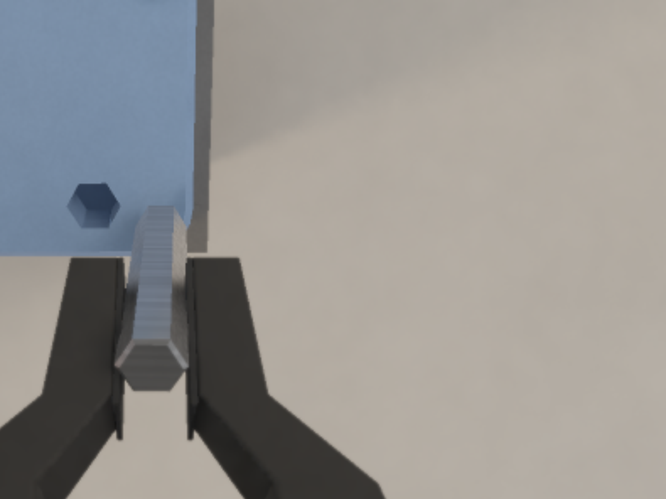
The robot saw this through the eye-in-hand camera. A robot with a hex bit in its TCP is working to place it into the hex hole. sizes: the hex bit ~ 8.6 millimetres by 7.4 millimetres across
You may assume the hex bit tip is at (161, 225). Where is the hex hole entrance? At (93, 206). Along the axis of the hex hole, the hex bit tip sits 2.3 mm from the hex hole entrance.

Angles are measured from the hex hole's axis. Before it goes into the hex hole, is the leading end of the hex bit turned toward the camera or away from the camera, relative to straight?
toward
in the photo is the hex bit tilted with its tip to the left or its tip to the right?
right
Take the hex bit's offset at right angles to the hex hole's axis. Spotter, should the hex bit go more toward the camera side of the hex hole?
Yes
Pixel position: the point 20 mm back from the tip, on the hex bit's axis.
(157, 280)
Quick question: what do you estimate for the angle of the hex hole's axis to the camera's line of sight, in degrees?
19
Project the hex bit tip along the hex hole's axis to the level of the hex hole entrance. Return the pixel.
(160, 220)
